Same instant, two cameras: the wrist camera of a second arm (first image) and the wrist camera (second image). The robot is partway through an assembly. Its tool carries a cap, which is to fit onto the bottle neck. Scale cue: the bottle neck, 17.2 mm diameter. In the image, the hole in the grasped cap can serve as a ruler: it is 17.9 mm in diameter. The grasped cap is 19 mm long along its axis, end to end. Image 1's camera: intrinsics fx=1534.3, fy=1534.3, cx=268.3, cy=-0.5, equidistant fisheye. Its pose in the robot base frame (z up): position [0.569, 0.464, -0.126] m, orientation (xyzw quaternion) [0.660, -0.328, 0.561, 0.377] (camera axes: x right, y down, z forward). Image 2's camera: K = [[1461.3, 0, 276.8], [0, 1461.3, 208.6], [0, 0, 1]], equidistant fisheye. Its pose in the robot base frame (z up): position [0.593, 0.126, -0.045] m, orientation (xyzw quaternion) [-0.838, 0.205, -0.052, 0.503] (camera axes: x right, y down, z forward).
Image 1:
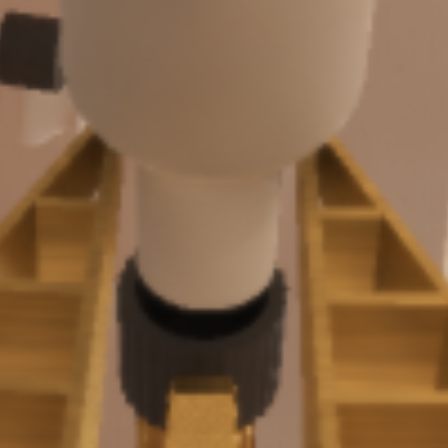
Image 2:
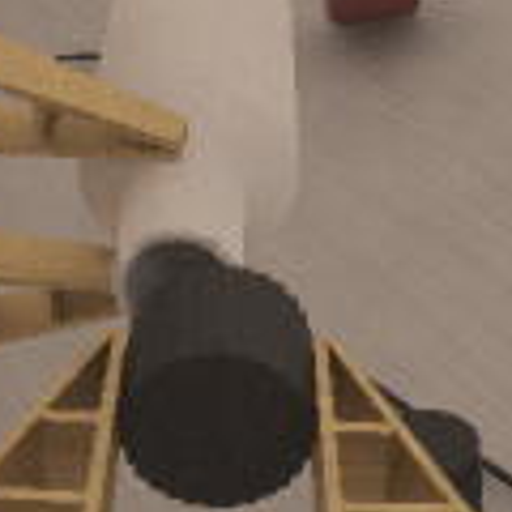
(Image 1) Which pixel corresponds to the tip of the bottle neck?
[205, 259]

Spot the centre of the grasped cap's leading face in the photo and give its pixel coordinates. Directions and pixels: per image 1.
[202, 288]

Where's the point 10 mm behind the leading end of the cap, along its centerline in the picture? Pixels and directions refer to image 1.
[200, 336]

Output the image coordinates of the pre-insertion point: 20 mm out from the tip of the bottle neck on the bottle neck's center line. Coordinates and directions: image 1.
[202, 360]

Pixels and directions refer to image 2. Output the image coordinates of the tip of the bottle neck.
[177, 286]

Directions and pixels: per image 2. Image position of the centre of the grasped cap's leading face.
[220, 341]

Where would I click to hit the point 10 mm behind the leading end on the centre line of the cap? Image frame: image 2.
[218, 388]

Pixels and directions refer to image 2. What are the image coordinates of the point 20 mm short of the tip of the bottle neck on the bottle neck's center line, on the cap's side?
[169, 375]

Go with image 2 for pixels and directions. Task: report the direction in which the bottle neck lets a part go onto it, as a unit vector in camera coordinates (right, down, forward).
[-0.01, -0.49, 0.87]

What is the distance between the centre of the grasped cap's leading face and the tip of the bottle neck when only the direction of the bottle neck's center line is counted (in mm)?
11.9

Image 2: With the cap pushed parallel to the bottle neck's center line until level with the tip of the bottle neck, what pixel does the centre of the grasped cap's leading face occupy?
[222, 289]

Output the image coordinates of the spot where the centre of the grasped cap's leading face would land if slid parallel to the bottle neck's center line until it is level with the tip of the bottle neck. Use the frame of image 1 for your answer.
[204, 225]

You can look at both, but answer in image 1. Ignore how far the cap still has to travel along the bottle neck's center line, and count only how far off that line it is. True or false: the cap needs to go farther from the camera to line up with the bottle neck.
False

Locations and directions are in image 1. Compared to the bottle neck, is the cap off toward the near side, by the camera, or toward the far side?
Toward the far side, 5.9 mm.

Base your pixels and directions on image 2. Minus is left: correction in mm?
-5.9 mm
